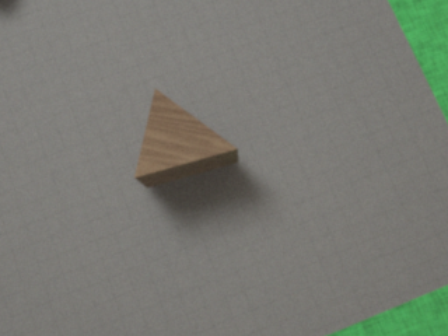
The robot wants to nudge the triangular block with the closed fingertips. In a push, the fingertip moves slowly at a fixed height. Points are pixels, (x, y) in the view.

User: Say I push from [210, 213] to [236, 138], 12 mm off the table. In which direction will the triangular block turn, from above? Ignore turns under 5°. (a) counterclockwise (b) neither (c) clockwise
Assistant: a
